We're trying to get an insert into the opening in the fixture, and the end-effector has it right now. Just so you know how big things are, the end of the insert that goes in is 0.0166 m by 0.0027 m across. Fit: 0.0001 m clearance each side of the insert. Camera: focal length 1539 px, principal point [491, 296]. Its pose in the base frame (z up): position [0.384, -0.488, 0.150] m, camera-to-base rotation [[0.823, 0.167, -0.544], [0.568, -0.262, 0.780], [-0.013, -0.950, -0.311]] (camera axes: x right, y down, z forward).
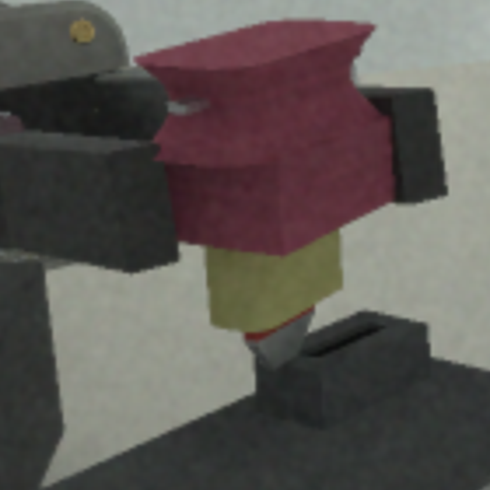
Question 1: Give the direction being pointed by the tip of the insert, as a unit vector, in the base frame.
[0.00, 0.01, -1.00]
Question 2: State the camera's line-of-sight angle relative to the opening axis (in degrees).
70 degrees
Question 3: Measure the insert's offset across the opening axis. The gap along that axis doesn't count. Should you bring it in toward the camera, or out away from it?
Out away from it
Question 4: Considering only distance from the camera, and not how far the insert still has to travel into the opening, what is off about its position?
It is too close to the camera
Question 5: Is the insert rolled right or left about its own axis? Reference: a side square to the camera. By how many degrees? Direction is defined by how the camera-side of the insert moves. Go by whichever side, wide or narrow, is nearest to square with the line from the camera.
left, 34 degrees
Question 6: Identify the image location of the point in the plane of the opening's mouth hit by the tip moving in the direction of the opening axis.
[283, 368]
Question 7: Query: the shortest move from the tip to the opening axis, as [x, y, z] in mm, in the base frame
[-0.5, 15.4, 0.0]
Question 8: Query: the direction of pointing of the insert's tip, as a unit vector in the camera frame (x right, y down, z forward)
[0.02, 0.95, 0.32]
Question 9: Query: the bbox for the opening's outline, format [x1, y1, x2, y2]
[302, 323, 382, 356]
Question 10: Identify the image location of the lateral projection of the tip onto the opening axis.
[343, 333]
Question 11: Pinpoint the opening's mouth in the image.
[343, 339]
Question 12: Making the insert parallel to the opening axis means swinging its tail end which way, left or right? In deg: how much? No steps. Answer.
0 degrees
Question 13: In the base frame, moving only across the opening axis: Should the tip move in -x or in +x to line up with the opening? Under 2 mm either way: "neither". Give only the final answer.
neither
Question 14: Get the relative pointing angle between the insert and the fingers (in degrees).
98 degrees
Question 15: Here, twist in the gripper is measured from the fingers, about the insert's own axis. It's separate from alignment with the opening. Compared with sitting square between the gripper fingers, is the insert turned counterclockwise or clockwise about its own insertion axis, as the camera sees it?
Counterclockwise
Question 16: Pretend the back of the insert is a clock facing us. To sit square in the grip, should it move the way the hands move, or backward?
It should move the way the hands move, 27°.
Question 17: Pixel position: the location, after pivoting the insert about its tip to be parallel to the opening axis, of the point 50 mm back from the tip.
[264, 42]
